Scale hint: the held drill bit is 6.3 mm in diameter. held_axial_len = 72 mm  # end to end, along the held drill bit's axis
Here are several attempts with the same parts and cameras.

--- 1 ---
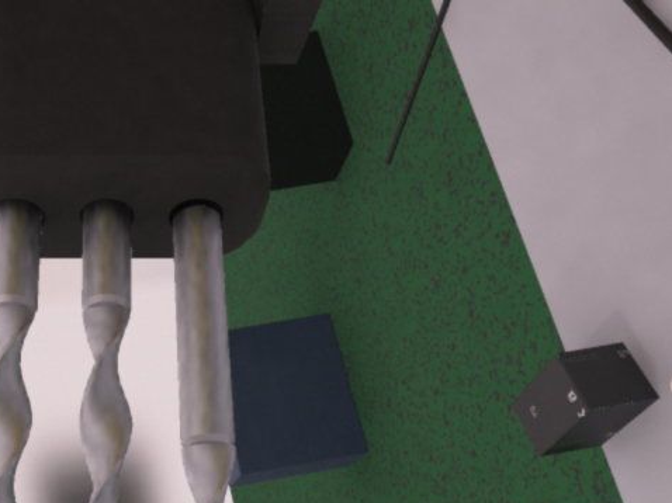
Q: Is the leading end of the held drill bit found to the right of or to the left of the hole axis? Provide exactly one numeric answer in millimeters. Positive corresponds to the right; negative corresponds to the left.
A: 0.0

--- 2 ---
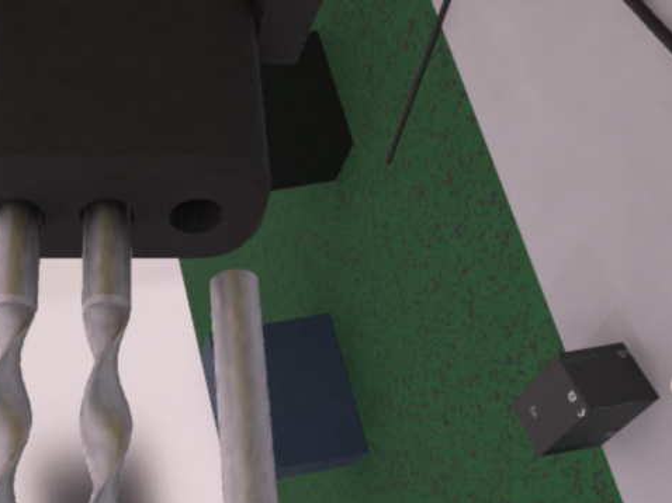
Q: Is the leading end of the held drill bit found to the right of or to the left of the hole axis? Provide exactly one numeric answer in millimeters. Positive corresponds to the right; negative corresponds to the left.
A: 4.4

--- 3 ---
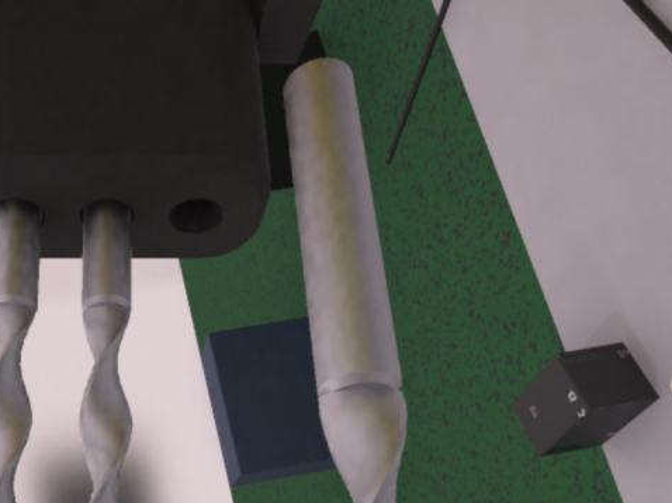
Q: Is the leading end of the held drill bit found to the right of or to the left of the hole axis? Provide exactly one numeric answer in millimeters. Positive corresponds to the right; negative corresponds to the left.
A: 14.3
